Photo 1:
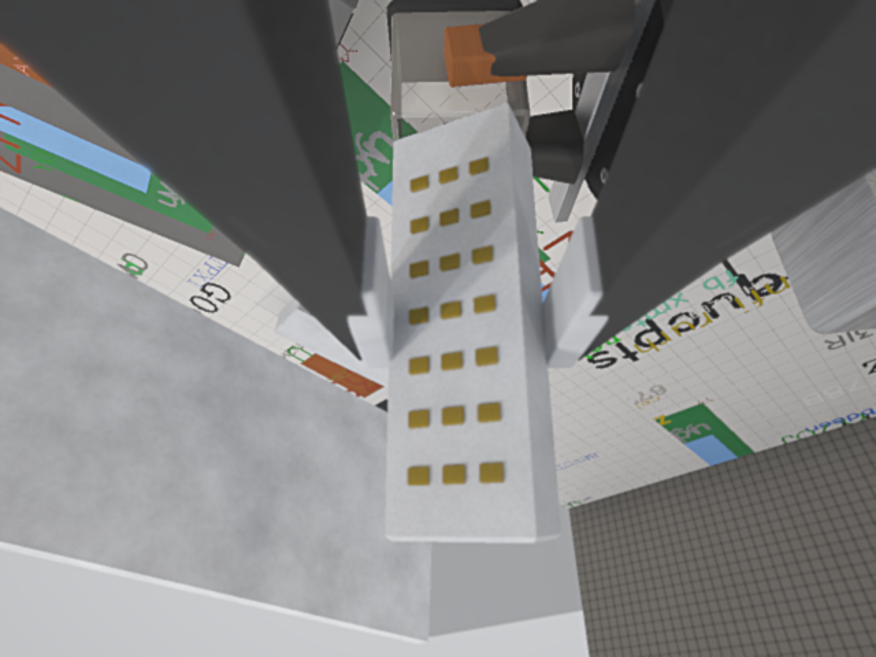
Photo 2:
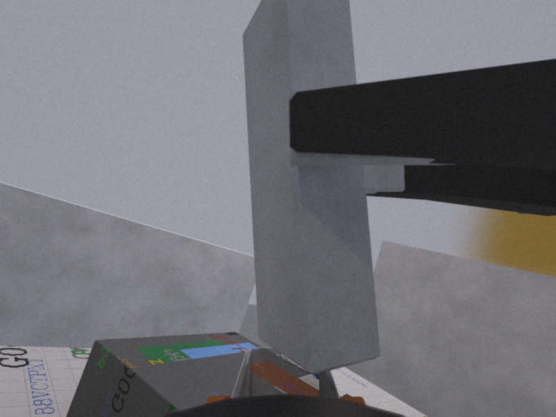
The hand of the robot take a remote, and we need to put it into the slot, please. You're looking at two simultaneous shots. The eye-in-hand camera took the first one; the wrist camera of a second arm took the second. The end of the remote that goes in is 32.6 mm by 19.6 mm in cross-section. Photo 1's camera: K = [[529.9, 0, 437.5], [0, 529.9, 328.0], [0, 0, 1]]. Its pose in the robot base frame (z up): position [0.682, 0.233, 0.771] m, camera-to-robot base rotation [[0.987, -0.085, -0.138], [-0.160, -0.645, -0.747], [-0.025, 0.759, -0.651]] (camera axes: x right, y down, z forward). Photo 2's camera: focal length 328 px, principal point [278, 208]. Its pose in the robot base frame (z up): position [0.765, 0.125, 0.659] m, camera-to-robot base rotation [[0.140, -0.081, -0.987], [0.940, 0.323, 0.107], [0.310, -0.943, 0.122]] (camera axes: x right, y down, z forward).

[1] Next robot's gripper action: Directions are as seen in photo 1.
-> Swing the remote's back end 3° nearer to the camera, pivoting on its tip. Turn it 26° clockwise, as seen from its back end. Shift the remote 1.0 mm to the left and 7.6 mm further from the camera. Then slide it straight in.
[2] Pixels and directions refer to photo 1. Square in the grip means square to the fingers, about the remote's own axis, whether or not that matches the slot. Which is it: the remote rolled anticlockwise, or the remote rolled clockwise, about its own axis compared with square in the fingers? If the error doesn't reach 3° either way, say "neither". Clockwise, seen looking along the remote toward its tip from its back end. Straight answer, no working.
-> Anticlockwise
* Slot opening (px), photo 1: [459, 145]
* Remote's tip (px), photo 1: [462, 142]
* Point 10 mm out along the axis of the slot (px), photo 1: [460, 172]
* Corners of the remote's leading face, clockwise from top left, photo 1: [398, 139], [505, 103], [525, 144], [427, 174]
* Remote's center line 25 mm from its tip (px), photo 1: [465, 222]
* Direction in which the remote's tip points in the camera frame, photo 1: [-0.01, -0.94, 0.33]
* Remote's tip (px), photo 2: [312, 348]
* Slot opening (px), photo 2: [285, 370]
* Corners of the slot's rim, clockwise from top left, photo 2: [251, 348], [318, 348], [334, 402], [236, 401]
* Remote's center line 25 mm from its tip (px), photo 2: [306, 258]
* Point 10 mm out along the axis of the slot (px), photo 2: [285, 333]
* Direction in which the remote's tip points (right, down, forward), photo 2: [0.06, 0.99, -0.10]
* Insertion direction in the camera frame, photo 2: [0.00, 1.00, -0.08]
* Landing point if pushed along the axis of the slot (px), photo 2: [312, 370]
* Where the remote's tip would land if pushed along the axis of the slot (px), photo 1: [461, 125]
